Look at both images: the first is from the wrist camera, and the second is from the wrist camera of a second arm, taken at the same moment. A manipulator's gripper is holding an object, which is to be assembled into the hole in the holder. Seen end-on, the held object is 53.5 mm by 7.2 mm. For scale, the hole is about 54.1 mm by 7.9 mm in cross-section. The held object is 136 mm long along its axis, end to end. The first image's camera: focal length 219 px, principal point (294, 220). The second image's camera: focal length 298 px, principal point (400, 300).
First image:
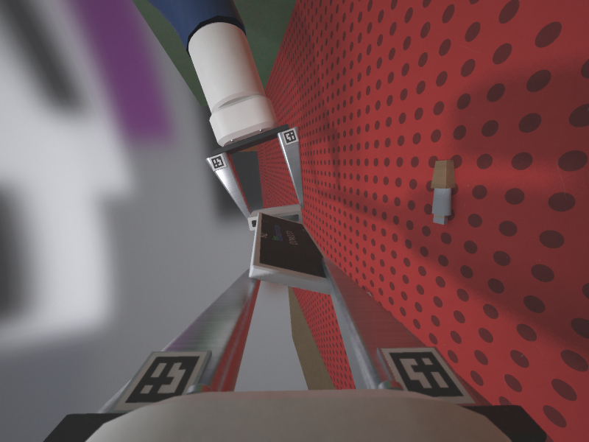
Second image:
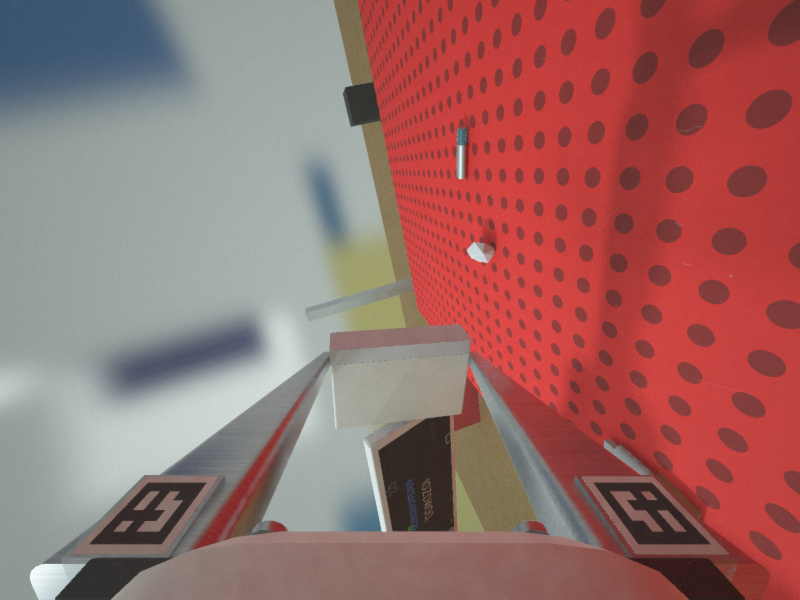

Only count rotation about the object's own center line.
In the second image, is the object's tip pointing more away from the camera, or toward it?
toward
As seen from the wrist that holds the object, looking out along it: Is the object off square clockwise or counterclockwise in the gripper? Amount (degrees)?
clockwise, 18 degrees
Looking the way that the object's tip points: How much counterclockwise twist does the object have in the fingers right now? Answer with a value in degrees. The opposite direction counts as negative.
-18
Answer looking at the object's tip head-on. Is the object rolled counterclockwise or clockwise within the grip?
counterclockwise
